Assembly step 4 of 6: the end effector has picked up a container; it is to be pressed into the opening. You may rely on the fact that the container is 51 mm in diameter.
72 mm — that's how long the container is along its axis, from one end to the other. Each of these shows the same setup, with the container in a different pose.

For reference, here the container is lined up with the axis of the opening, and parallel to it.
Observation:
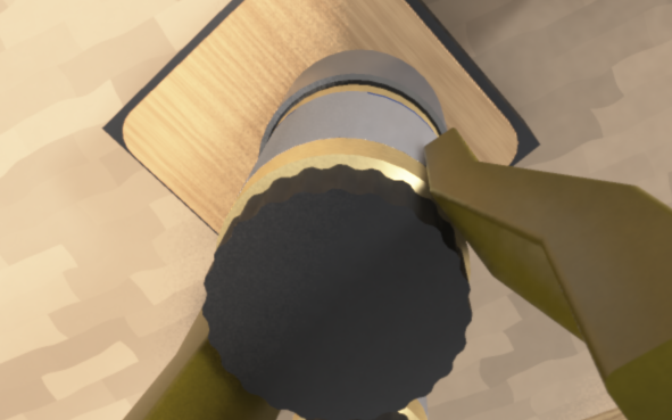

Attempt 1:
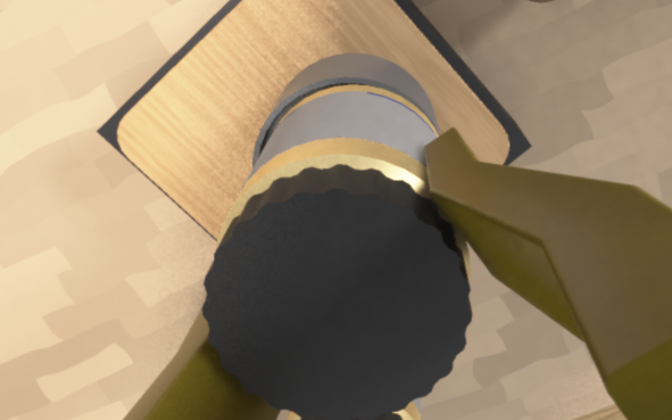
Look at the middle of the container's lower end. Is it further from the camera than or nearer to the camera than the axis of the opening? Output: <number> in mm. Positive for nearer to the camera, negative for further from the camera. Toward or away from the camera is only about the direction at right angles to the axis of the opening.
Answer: 1.6

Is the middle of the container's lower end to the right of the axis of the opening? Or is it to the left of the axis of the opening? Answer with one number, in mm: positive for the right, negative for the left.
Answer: 1.8

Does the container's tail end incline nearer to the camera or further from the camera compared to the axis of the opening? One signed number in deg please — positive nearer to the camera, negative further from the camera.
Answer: 0
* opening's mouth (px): (349, 173)
